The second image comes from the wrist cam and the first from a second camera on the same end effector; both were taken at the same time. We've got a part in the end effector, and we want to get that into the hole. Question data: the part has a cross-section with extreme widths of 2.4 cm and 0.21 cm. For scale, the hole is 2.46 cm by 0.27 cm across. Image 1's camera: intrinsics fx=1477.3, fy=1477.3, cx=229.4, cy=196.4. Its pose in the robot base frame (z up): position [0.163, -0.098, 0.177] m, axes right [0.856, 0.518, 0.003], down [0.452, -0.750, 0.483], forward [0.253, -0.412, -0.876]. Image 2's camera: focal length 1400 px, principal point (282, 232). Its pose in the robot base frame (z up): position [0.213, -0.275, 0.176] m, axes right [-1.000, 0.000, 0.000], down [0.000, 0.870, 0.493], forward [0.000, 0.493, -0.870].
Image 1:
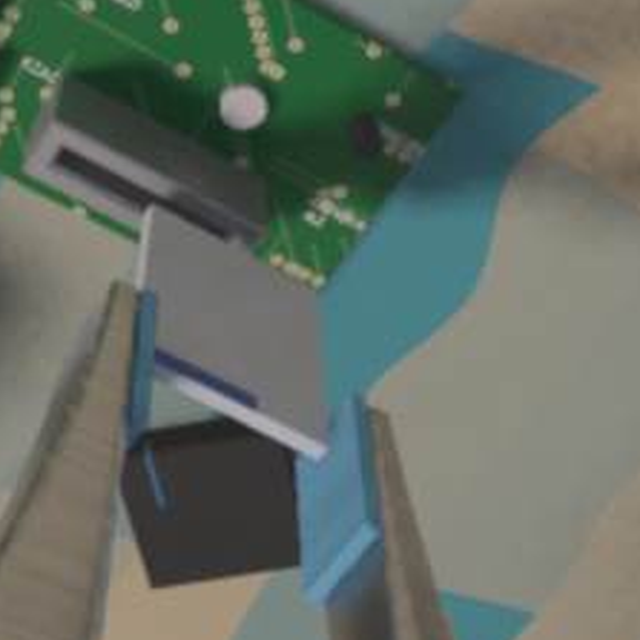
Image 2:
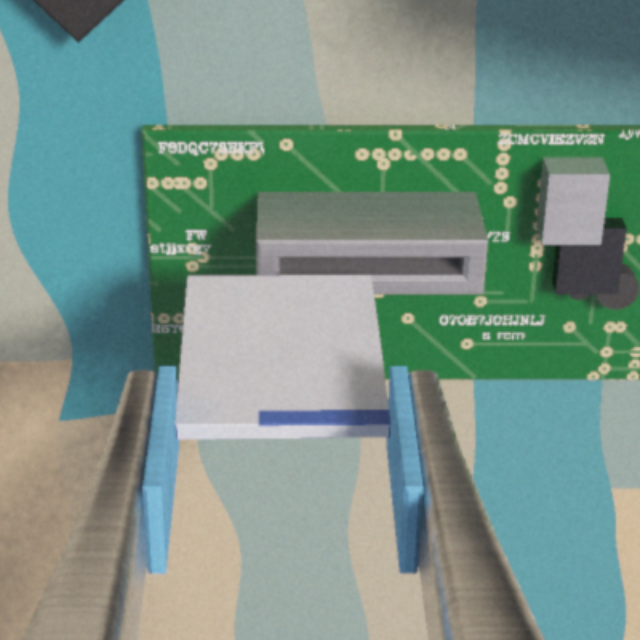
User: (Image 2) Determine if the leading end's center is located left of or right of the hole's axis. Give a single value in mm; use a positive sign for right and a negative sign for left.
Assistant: -12
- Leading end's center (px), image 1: (231, 253)
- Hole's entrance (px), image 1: (145, 202)
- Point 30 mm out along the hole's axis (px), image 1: (132, 339)
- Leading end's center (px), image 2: (279, 281)
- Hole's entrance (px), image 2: (371, 268)
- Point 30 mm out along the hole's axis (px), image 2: (385, 404)
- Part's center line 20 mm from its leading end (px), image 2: (281, 369)
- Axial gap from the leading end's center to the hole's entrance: 2 mm
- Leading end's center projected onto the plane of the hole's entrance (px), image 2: (279, 272)
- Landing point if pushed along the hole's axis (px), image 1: (231, 243)
